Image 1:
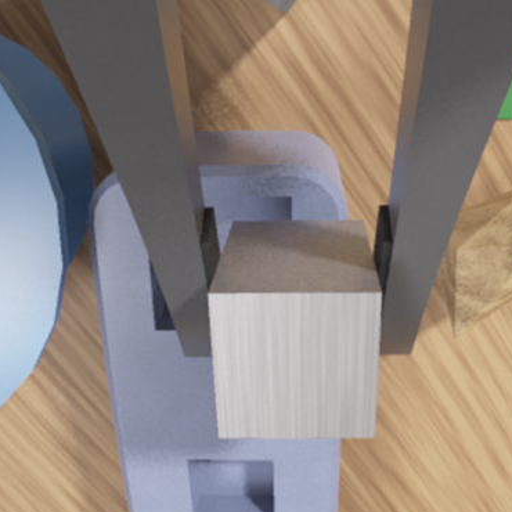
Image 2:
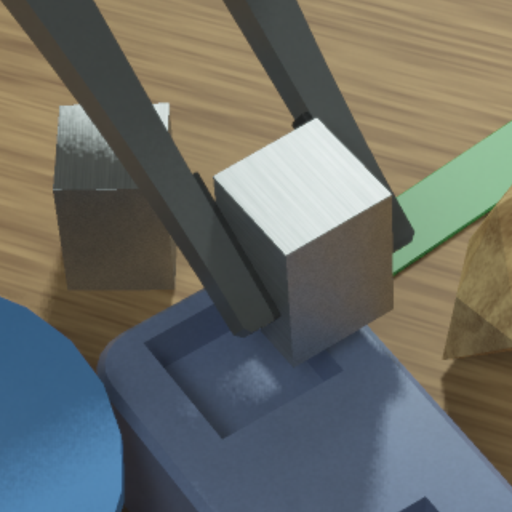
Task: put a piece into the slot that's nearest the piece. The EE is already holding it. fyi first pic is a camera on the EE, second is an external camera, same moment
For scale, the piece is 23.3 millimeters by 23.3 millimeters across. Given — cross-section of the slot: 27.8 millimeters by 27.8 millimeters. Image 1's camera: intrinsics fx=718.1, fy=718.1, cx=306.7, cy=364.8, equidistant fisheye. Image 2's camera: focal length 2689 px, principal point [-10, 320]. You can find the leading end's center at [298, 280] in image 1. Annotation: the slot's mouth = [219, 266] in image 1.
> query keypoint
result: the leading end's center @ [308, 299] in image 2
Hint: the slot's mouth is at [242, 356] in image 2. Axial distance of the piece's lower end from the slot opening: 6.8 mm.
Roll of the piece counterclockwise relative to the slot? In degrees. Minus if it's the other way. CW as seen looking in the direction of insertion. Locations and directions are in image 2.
1
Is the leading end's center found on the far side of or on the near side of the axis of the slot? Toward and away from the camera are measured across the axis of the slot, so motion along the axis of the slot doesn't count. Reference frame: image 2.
Far side
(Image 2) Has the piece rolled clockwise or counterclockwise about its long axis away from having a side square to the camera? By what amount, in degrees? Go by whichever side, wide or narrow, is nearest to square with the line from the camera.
Counterclockwise, 33 deg
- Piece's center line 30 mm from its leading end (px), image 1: [296, 355]
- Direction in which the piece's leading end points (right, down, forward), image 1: [0.00, -0.47, 0.88]
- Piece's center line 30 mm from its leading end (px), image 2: [302, 200]
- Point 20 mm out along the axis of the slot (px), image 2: [238, 293]
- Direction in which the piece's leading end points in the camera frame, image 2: [0.13, 0.60, 0.79]
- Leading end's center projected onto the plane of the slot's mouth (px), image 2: [308, 320]
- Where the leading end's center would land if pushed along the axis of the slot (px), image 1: [298, 267]
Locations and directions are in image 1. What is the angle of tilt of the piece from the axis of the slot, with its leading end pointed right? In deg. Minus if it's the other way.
1
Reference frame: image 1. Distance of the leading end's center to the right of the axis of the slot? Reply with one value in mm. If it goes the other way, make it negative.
15.1
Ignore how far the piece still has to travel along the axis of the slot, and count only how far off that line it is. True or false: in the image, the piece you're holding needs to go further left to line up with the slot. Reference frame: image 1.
True
